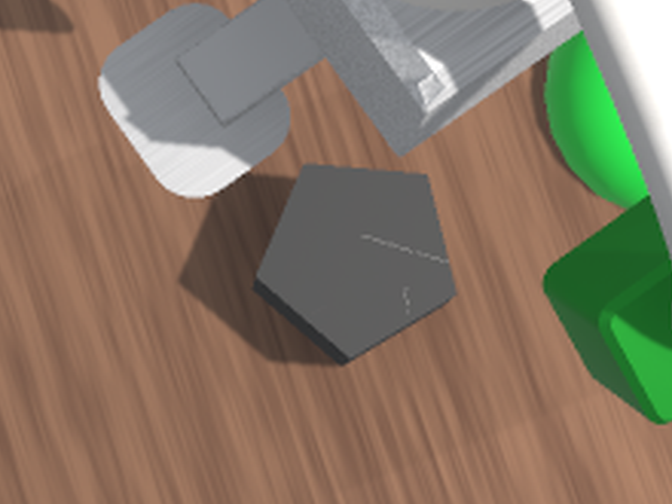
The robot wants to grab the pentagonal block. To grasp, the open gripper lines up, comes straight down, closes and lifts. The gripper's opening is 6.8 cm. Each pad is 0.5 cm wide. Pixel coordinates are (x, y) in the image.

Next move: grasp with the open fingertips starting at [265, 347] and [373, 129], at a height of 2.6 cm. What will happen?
It's held firmly, and lifts cleanly.
